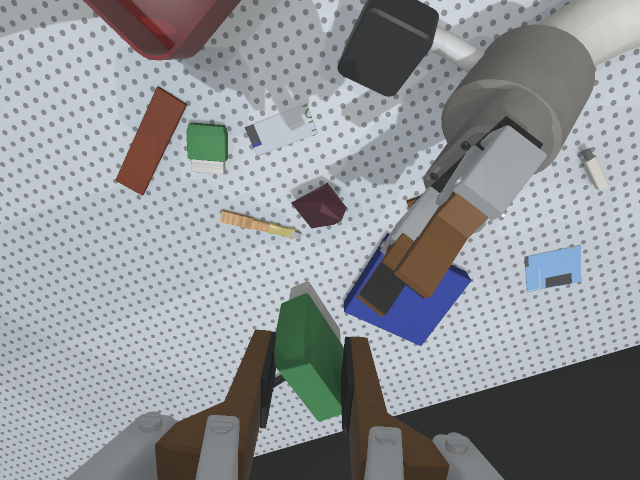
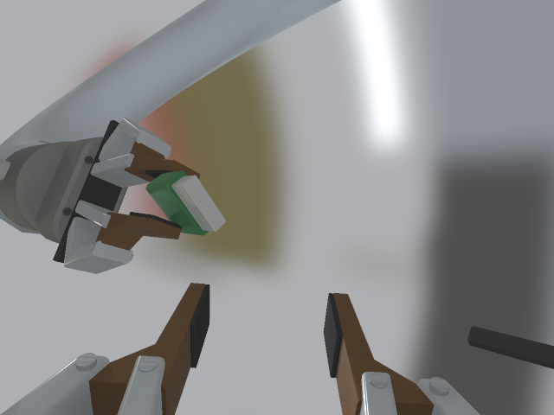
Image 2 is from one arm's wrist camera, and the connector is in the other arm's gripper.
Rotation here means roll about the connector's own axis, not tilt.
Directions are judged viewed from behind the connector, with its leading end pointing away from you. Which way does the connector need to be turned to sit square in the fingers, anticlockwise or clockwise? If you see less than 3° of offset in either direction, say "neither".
Clockwise
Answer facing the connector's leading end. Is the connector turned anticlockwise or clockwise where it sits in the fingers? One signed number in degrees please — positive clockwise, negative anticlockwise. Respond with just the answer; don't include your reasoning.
31.9
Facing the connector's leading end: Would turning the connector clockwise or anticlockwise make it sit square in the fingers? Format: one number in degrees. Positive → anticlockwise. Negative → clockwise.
31.9
